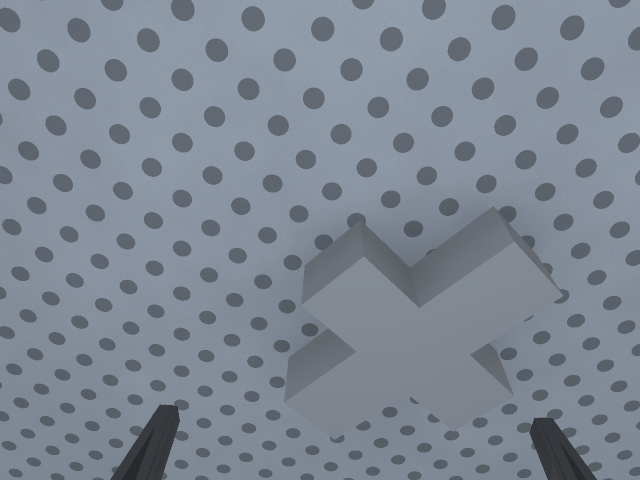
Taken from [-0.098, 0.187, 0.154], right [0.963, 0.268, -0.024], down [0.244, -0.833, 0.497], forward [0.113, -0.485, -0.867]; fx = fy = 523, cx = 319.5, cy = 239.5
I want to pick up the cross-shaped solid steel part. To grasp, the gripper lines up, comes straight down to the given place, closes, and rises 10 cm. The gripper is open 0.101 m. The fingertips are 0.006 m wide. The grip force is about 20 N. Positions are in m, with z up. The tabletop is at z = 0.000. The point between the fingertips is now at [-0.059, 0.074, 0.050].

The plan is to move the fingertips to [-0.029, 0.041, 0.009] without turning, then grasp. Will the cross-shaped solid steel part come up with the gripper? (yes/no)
no

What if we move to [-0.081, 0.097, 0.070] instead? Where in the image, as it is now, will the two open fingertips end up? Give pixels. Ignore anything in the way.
[75, 396] and [520, 411]

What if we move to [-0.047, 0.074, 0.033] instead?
[230, 379] and [549, 390]
